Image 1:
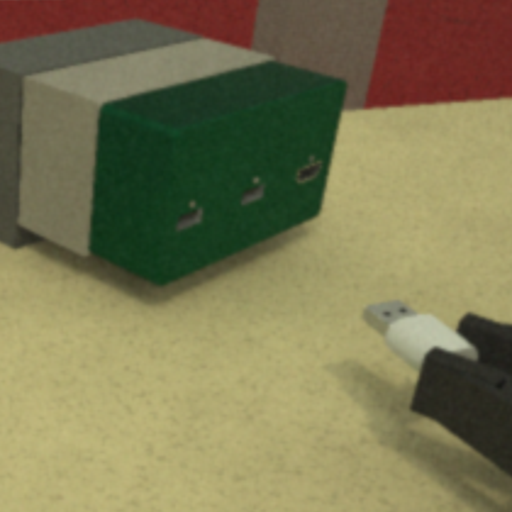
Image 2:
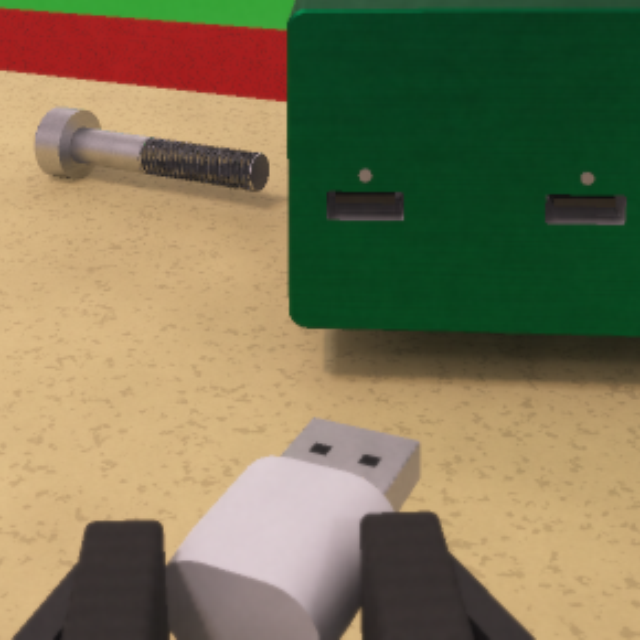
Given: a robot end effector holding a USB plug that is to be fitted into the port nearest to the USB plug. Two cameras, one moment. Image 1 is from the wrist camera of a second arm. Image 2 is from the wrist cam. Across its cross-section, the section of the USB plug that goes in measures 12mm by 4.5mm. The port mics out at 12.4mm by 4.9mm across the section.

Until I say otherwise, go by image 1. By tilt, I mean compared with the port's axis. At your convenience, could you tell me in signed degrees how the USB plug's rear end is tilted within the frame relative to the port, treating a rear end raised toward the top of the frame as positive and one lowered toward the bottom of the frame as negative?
-11°
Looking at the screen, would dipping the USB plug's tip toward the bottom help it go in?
Yes
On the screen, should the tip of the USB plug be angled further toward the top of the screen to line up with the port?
No
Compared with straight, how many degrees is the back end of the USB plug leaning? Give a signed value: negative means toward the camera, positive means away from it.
-19°
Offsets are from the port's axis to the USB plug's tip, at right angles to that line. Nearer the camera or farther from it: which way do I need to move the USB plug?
Nearer the camera.
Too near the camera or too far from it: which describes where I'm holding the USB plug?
Too far from it.
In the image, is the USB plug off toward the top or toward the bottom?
Bottom
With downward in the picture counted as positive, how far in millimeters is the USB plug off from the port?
+3 mm
